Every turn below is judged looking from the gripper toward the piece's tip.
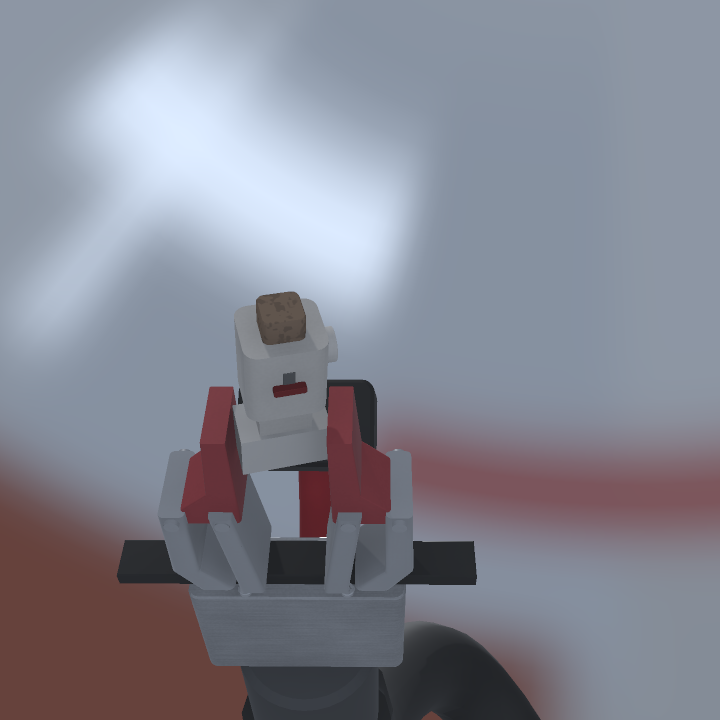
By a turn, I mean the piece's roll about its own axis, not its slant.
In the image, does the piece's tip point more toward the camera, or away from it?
Toward

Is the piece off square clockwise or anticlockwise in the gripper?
Clockwise
